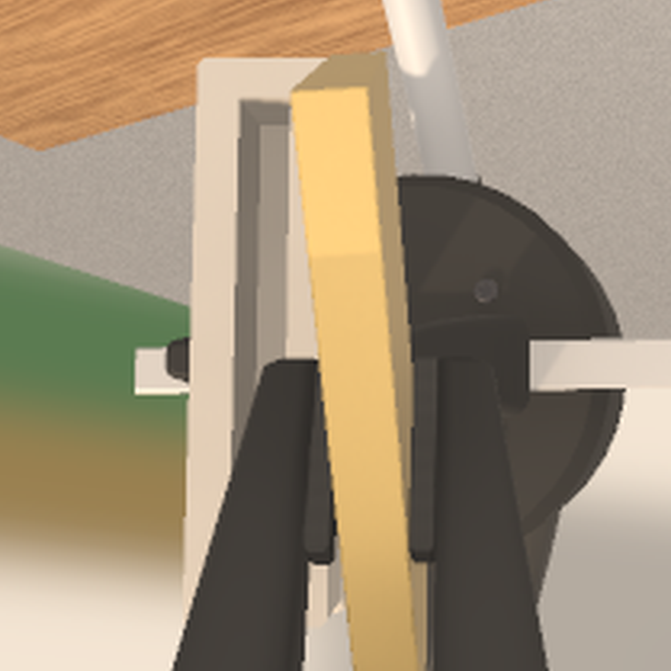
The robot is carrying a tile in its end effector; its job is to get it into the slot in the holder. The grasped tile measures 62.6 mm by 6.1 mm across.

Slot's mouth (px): [260, 333]
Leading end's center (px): [382, 319]
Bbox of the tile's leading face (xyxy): [331, 51, 427, 552]
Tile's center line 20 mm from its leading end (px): [373, 384]
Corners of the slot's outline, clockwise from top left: [239, 98], [290, 98], [282, 581], [228, 582]
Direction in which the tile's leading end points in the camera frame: [-0.04, -0.28, 0.96]
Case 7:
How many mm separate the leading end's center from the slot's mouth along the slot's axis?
Hard to tell from nearly end-on: roughly 4 to 19 mm. A look from the side would help.
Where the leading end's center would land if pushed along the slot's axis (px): [391, 326]
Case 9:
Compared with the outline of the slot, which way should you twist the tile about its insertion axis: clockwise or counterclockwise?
Twist it clockwise.
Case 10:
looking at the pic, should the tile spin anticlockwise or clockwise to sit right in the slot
clockwise
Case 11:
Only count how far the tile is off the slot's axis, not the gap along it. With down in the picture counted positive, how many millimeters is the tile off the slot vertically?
-0.9 mm
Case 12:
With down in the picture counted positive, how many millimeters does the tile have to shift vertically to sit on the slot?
0.9 mm
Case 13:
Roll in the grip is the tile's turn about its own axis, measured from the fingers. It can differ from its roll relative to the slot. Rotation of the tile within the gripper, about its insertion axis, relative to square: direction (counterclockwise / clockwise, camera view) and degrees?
counterclockwise, 3°
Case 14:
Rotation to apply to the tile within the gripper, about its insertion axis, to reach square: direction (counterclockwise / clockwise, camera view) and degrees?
clockwise, 3°
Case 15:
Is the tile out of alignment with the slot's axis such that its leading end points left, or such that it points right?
Left
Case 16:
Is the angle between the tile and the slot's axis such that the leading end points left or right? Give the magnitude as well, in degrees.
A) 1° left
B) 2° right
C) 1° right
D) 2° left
D
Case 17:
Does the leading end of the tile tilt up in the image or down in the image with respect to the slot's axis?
Up
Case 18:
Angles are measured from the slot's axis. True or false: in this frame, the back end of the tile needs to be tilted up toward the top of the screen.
True
